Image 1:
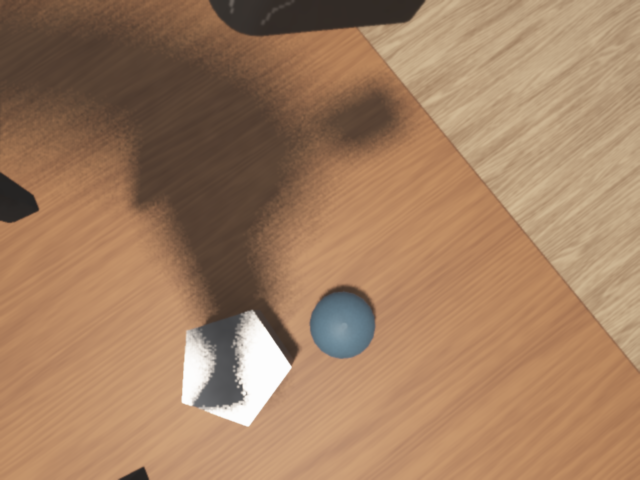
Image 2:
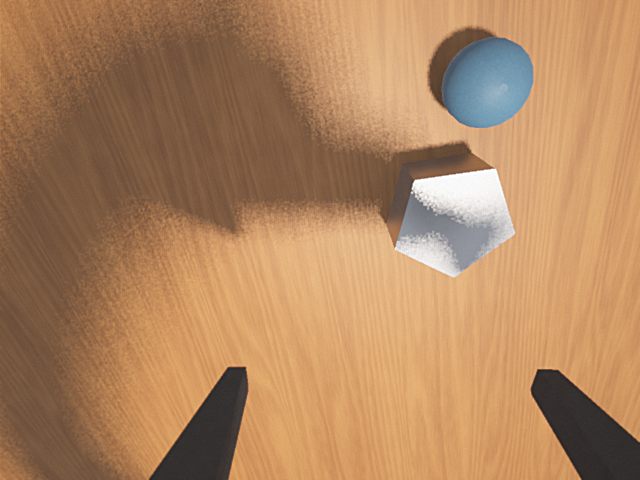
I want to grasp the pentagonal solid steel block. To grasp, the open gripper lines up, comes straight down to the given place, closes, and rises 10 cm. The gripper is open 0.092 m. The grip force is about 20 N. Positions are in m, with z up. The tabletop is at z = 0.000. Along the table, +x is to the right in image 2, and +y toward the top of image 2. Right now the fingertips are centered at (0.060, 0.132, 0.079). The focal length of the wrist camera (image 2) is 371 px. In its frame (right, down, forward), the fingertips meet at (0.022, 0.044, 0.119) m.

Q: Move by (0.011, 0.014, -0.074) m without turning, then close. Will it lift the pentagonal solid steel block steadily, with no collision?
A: No.

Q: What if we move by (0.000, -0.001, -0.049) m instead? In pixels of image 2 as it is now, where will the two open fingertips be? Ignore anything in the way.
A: (268, 290) and (477, 292)

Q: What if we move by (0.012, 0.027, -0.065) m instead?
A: (296, 218) and (503, 219)

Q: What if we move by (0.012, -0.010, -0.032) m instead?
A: (294, 333) and (518, 335)

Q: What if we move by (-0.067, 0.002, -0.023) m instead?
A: (82, 322) and (324, 324)
